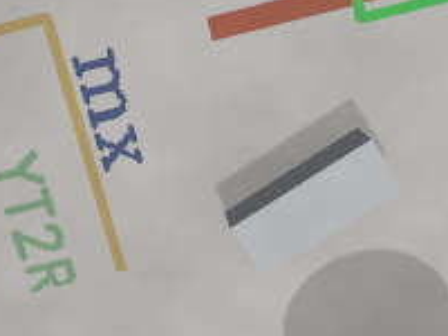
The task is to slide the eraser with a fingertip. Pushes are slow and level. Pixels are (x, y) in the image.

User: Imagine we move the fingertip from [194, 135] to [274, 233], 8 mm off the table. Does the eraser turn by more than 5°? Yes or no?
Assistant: Yes
